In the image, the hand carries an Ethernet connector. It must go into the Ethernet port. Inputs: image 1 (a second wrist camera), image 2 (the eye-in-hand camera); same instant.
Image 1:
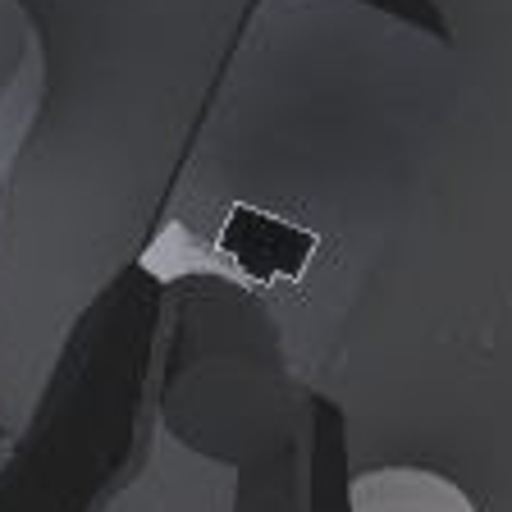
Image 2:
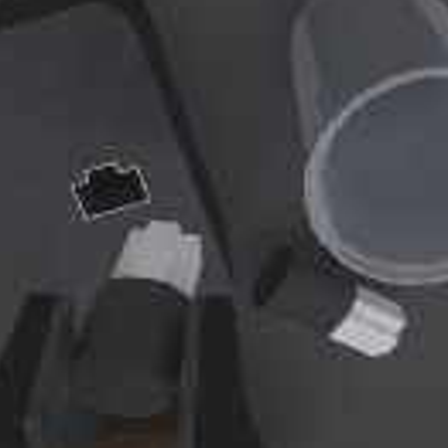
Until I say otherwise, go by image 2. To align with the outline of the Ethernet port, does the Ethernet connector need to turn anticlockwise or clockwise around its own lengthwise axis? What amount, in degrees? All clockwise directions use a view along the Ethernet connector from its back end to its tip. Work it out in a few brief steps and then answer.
Across its tip, its midline runs from (133, 242) to (200, 250)
Matched to the Ethernet port, that would run from (135, 250) to (199, 242)
So it's rolled about 17° clockwise
Final answer: Anticlockwise, 17°
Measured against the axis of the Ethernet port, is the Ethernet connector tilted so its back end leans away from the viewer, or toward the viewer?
Away
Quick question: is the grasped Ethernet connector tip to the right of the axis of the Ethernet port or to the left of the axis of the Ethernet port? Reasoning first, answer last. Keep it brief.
Tip at (167, 246), Ethernet port at (111, 193)
Gap along the axis ≈ 19.5 mm
Pushed straight in, it lands at (166, 185)
Its miss has a component of 54.8 px to the right
Scale that way ≈ 5.42 px/mm
Offset = 54.8 / 5.42 = 10.1 mm
Final answer: Right
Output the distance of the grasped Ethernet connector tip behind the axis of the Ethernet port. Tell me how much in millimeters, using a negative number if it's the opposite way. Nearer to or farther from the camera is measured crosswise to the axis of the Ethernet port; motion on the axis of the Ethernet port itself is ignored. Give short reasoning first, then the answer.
Image 2: tip at (167, 246), Ethernet port at (111, 193)
Image 1: tip at (191, 261), Ethernet port at (267, 241)
Let g be the gap along the axis, d the offset away from image 2's camera, and s the offset to the right in image 2
s ≈ 10.1 mm
In image 2 it looks 8.2 mm out along the axis: 0.54 g + 0.84 d - 0.04 s = 8.2
In image 1 it looks 3.5 mm out along the axis: 0.4 g - 0.72 d - 0.57 s = 3.5
Solving: g = 19.3 mm, d = -2.1 mm
Final answer: -2.1
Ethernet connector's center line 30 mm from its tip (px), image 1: (228, 397)
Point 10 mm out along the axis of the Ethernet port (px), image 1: (264, 271)
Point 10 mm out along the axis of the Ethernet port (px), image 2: (108, 223)
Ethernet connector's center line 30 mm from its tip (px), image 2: (122, 373)
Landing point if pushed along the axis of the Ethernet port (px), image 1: (204, 204)
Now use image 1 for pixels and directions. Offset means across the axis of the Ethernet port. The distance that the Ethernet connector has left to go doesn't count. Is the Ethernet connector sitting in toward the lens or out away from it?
in
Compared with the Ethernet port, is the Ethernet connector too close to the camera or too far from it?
Too close
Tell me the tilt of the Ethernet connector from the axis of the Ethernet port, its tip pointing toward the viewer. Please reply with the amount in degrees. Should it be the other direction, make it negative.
+3
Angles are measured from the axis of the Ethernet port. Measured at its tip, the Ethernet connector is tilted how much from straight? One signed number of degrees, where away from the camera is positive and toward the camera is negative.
-3°
